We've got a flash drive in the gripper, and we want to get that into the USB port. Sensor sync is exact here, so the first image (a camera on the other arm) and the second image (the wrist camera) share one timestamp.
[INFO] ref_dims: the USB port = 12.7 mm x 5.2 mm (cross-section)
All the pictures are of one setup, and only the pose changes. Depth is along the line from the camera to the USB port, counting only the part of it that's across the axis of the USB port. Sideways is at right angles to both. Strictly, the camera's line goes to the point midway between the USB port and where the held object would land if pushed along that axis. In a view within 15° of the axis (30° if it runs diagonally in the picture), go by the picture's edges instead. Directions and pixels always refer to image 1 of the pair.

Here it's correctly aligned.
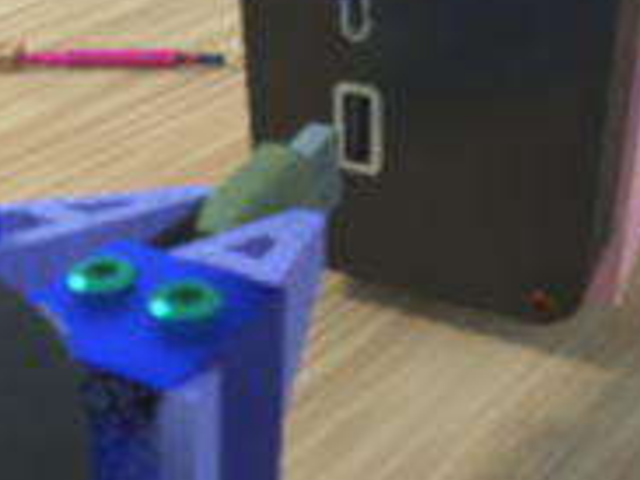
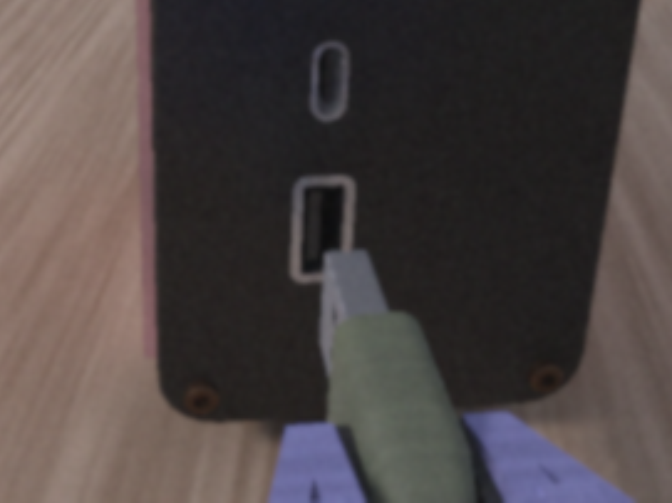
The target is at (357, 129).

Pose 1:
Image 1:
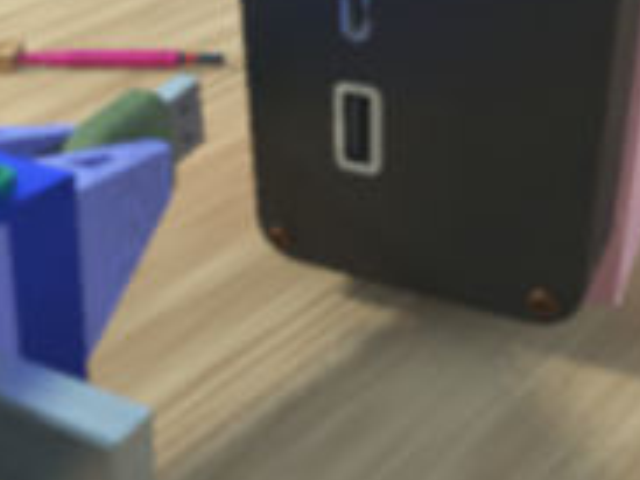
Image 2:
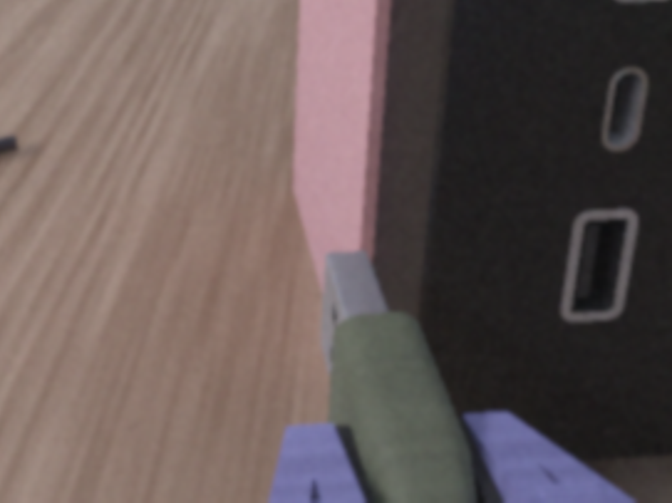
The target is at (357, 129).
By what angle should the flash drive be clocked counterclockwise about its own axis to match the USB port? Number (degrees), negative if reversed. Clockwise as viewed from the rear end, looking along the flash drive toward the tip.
0

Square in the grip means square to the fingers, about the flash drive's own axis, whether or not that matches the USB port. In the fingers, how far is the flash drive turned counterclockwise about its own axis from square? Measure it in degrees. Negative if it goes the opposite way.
0
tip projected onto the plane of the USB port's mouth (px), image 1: (198, 103)

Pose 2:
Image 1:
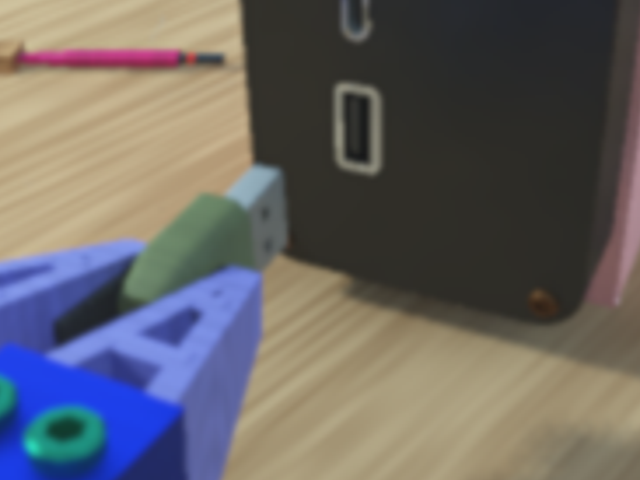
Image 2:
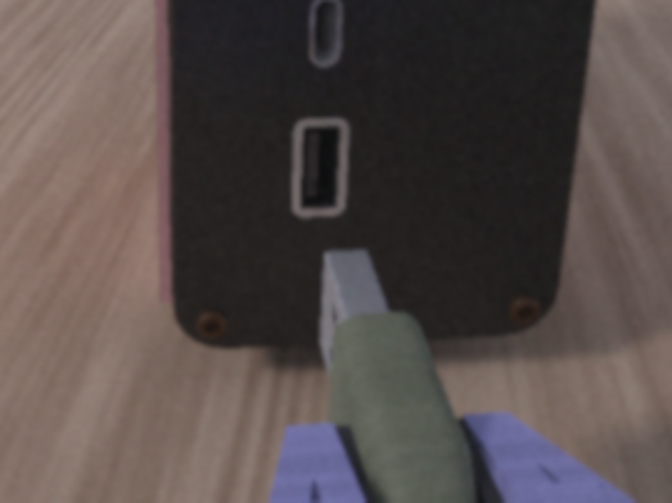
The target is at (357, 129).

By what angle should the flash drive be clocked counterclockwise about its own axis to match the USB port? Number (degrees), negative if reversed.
0

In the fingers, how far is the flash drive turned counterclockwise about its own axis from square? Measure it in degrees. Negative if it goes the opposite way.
0
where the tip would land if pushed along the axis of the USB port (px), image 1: (345, 128)

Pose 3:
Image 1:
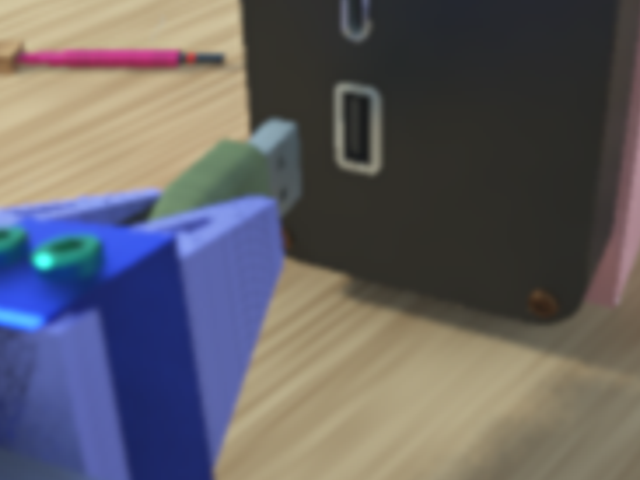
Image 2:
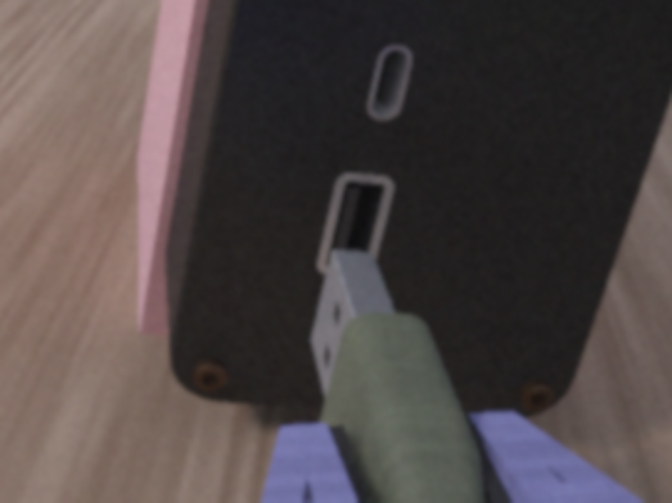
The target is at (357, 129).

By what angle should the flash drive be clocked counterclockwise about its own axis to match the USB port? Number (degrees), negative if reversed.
0

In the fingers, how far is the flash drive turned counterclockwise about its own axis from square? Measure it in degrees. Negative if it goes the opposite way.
-9
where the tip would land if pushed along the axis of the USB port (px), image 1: (327, 117)
